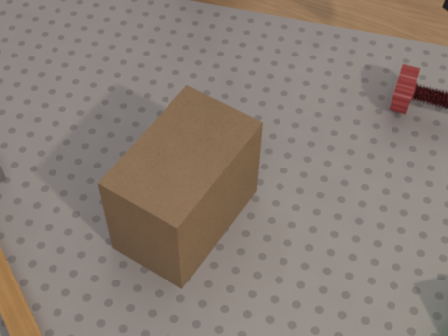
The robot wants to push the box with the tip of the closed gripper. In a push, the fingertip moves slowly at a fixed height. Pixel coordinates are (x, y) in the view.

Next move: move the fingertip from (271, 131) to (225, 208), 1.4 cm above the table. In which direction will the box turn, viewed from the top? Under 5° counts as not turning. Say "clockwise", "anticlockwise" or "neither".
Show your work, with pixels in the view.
In the view, it goes mostly down.
The center of mass is at (184, 187). Projected to the push's height, it's at (185, 208).
The push's line passes right of the center of mass.
Pushing down, right of the center of mass, turns it clockwise.
Answer: clockwise
